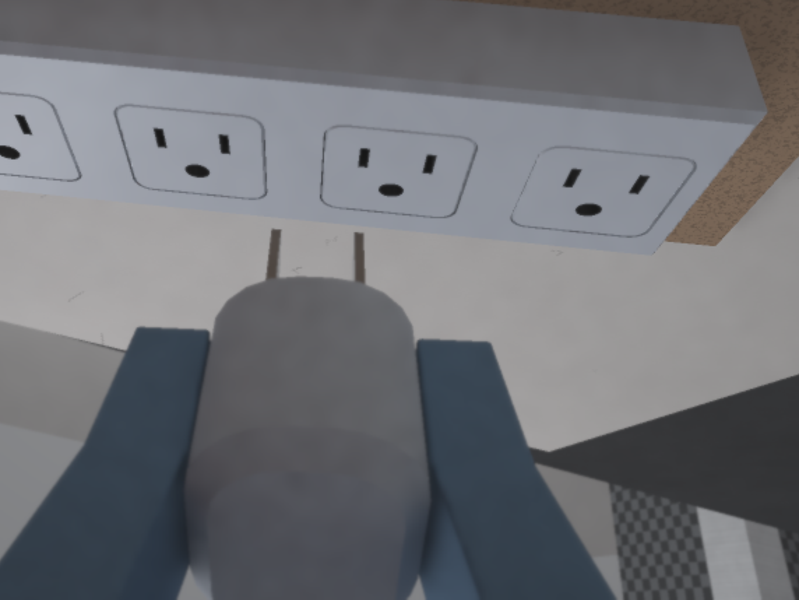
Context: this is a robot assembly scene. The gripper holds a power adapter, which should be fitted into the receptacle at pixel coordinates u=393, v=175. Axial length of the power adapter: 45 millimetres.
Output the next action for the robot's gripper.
Swing the power adapter's tail end 4 degrees left and 22 degrees away from the camera, pivoting on its tip. Shift the power adapter 13 mm right and 17 mm away from the camera. Then guide it straight in.
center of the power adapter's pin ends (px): (316, 269)
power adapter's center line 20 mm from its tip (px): (311, 372)
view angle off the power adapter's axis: 43 degrees
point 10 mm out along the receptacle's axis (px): (392, 220)
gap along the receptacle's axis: 29 mm
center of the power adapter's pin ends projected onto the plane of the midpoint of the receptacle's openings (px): (331, 122)
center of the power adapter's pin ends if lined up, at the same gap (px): (388, 316)
